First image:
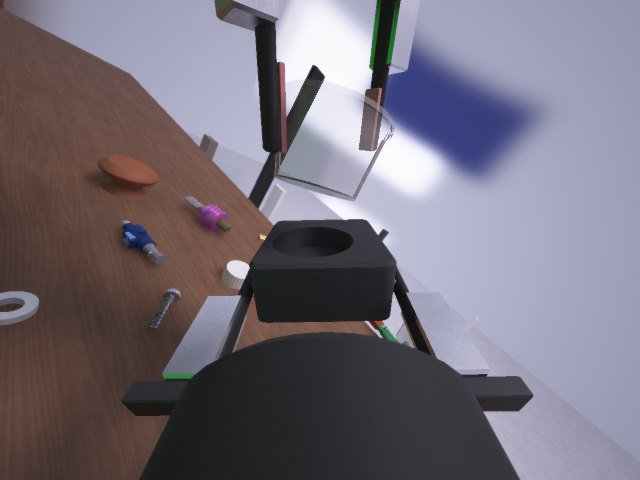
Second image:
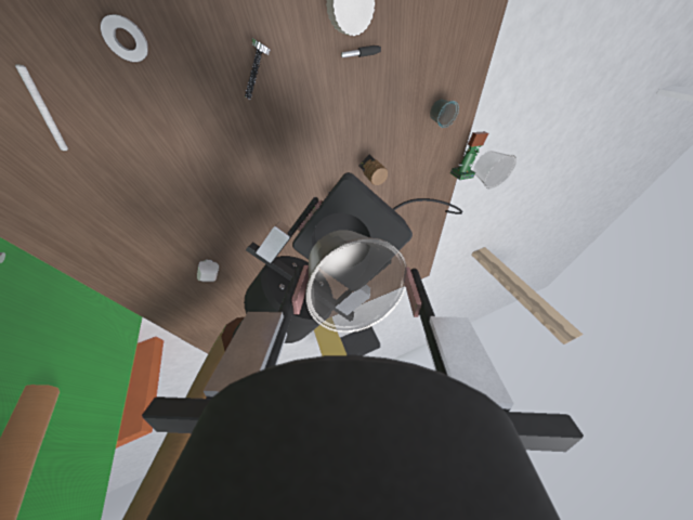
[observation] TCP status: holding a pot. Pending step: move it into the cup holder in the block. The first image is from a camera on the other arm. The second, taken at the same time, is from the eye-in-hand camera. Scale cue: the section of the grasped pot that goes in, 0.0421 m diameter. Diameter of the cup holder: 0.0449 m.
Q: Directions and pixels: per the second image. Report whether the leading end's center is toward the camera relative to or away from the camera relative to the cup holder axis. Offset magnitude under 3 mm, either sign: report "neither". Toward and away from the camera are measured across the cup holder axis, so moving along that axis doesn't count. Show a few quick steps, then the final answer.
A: The second image: leading end at (340, 260), cup holder at (341, 242)
The first image: leading end at (315, 189), cup holder at (313, 239)
Let g be the gap along the axis, d the offset away from the second image's camera, and s the offset to the right in the second image
s ≈ 1.5 mm
In the second image it looks 12.0 mm out along the axis: 0.37 g + 0.93 d - 0.01 s = 12.0
In the first image it looks 25.4 mm out along the axis: 0.93 g - 0.33 d + 0.17 s = 25.4
Solving: g = 27.7 mm, d = 1.9 mm
Answer: neither

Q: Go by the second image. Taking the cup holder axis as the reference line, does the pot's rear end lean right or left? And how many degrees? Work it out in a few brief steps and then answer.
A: Leading end at (340, 260)
30 mm back along its center line: (356, 284)
If it were straight, that would be at (336, 284)
The difference has a component of 20.2 px right
At about 1.84 px/mm, that's 20.2 / 1.84 = 11.0 mm
Its rear end leans asin(11.0 / 30) = 22° that way, so its leading end points left
Answer: Right, 22°
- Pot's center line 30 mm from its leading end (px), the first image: (332, 129)
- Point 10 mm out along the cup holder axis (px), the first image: (312, 222)
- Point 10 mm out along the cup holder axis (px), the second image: (340, 247)
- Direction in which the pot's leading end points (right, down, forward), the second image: [-0.32, -0.44, 0.84]
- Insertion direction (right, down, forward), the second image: [0.05, -0.44, 0.90]
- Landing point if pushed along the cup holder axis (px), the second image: (342, 244)
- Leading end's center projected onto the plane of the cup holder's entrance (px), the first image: (316, 240)

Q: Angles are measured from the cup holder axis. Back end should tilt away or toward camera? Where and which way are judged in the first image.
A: toward
